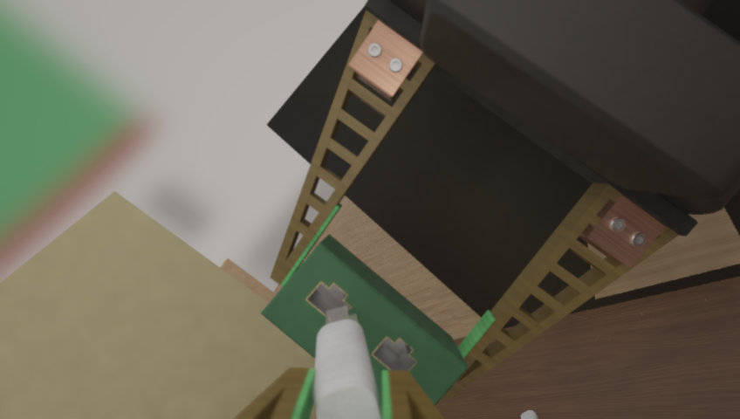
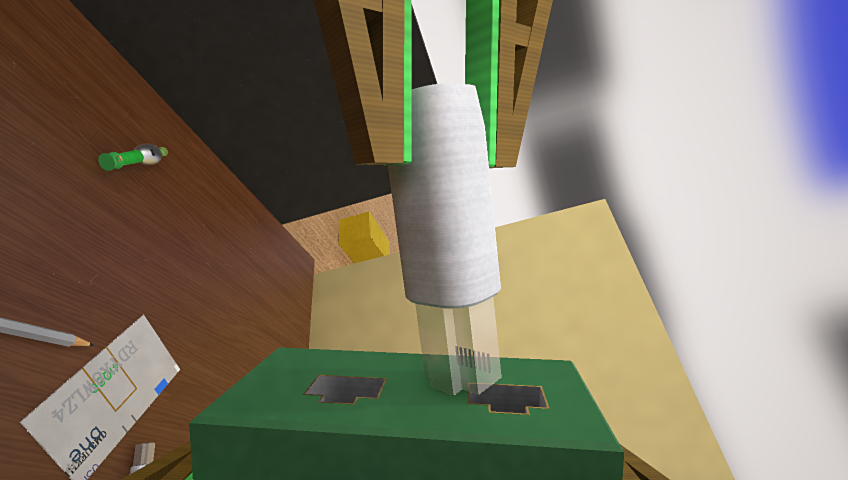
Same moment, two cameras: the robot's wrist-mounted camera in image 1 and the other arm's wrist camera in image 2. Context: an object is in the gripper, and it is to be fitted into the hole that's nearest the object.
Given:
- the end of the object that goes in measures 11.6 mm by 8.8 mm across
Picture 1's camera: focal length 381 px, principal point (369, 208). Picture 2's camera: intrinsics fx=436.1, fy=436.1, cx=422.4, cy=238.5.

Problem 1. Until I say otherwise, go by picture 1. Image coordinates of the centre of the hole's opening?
(328, 303)

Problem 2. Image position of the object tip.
(340, 325)

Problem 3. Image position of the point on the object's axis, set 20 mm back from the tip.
(343, 354)

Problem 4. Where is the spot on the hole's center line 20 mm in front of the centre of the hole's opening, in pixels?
(319, 325)

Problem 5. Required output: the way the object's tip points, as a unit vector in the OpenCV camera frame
[-0.11, -0.08, 0.99]

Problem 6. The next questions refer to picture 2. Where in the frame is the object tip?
(462, 378)

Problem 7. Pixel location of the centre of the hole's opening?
(506, 395)

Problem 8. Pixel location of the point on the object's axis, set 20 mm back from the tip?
(449, 266)

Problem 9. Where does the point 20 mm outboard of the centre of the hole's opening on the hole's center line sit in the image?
(509, 275)

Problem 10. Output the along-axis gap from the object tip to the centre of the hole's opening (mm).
1.2

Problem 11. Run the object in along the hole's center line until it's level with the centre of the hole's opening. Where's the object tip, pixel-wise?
(462, 385)

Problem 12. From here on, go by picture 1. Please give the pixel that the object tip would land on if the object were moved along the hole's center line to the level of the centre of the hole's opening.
(341, 324)

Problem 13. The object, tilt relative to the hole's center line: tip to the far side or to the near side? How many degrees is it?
0°

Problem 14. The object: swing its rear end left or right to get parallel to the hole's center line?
Left

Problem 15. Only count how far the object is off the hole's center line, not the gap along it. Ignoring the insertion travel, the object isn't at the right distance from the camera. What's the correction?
Bring it closer to the camera.

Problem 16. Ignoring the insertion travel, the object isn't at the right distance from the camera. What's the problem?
It's too far from the camera.

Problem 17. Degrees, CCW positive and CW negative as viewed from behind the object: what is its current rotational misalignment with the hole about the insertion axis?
-37°

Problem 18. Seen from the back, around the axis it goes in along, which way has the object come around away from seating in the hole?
Clockwise
